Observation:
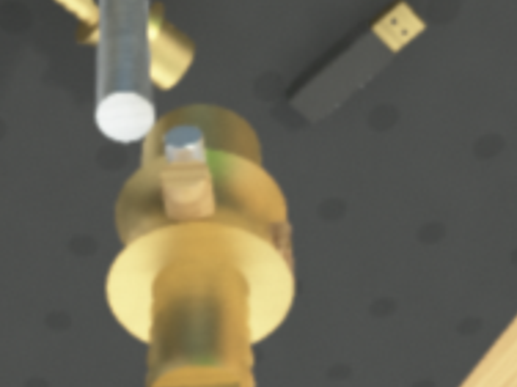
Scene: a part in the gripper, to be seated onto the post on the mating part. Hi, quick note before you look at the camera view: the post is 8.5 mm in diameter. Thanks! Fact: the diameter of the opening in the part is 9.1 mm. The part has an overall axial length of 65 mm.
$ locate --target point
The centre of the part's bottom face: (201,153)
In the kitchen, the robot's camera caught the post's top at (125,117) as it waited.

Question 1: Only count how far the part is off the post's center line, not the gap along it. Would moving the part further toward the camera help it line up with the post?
Yes
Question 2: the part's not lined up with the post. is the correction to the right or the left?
to the left
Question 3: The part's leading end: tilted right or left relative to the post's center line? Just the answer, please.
Right
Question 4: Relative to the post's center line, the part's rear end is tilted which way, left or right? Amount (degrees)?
4 degrees left
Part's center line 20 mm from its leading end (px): (200,246)
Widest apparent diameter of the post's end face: 57 px
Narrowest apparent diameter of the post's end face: 48 px
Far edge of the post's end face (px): (127,140)
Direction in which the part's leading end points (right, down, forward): [-0.01, -0.73, 0.68]
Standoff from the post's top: 7.9 mm
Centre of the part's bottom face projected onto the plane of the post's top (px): (198,122)
